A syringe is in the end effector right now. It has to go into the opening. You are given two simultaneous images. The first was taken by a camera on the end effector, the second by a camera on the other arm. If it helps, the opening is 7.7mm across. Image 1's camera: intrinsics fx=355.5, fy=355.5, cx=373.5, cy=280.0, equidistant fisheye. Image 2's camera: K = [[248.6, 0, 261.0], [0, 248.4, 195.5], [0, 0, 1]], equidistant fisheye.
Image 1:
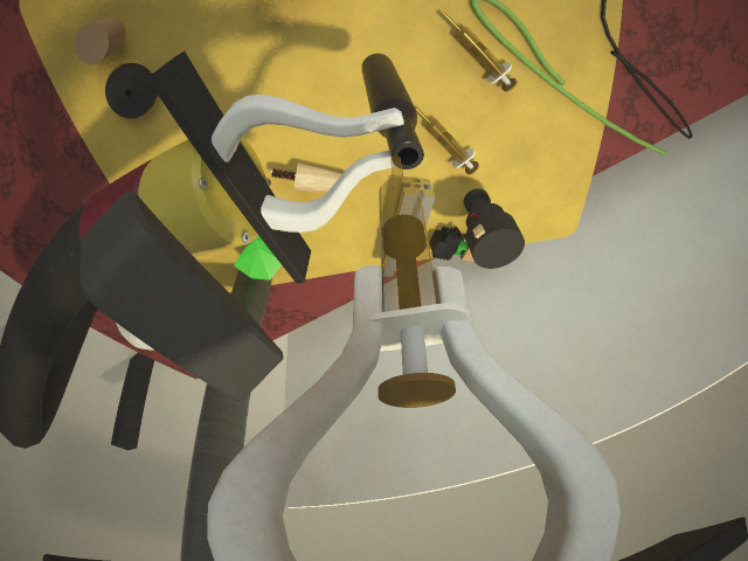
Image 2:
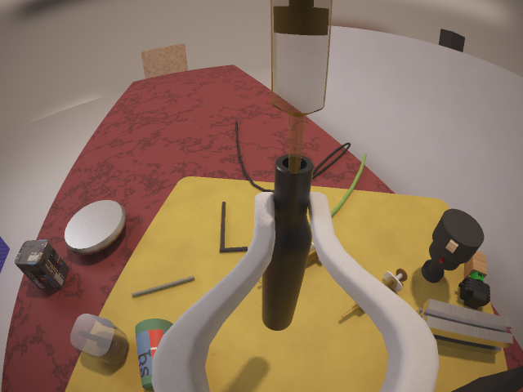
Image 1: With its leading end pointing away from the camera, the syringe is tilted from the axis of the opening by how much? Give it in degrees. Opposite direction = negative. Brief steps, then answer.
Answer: Leading end at (395, 158)
50 mm back along its center line: (405, 259)
If it were straight, that would be at (421, 259)
The difference has a component of 3.1 px closer to the camera
At about 2.55 px/mm, that's 3.1 / 2.55 = 1.2 mm
Its back end leans asin(1.2 / 50) = 1° that way, so its leading end points farther from the camera
So: +1
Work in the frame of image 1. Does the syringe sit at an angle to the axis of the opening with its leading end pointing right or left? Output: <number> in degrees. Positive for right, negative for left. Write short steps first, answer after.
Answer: Leading end at (395, 158)
50 mm back along its center line: (405, 259)
If it were straight, that would be at (421, 259)
The difference has a component of 14.6 px left
At about 3.84 px/mm, that's 14.6 / 3.84 = 3.8 mm
Its back end leans asin(3.8 / 50) = 4° that way, so its leading end points right
So: +4
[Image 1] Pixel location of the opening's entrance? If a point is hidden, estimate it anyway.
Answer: (407, 156)
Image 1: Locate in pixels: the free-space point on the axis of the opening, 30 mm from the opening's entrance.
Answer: (423, 207)
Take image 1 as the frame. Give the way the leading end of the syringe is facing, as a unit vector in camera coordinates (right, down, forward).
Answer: [-0.01, -0.77, 0.63]
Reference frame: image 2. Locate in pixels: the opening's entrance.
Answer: (294, 163)
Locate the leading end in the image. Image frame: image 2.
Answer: (294, 170)
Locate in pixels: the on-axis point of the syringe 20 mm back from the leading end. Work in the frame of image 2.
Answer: (297, 107)
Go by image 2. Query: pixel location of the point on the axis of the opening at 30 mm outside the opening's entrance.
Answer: (301, 65)
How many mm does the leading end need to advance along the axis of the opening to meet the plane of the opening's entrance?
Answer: 0.2 mm
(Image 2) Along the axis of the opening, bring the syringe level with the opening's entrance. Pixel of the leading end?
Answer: (294, 171)
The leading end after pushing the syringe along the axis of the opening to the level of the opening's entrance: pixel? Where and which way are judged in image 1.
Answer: (395, 158)
